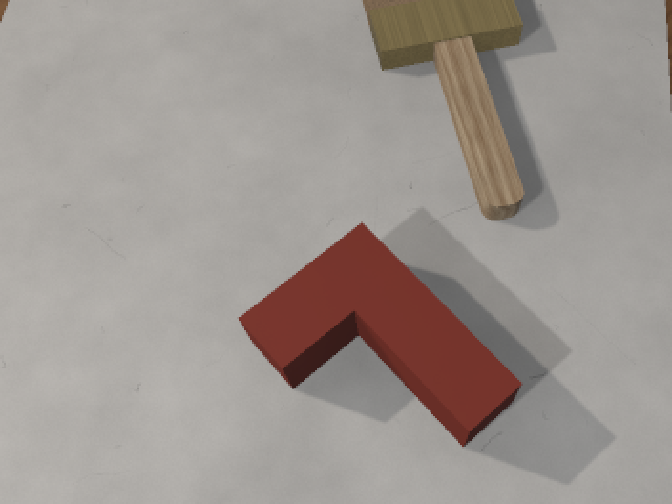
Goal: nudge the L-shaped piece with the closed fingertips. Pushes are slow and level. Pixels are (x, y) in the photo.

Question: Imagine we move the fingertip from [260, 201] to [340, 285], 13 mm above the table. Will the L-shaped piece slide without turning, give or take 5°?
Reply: Yes
